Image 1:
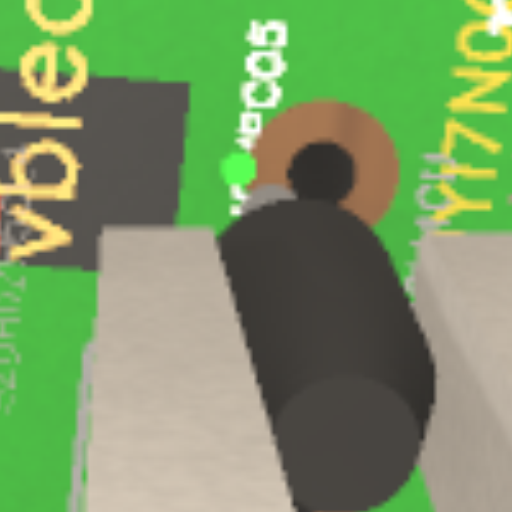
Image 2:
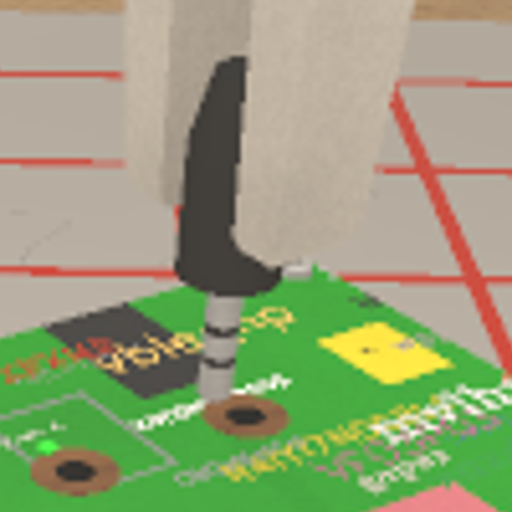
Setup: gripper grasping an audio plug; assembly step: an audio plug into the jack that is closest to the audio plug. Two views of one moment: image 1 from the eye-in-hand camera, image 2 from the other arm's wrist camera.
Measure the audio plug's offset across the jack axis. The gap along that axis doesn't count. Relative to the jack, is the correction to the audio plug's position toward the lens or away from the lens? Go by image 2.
Toward the lens

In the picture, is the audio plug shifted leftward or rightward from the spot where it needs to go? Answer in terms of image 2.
It's shifted leftward.

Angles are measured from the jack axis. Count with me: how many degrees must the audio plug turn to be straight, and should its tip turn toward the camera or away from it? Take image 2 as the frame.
2 degrees, toward the camera.

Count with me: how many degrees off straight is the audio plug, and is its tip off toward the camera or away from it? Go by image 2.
2 degrees, away from the camera.
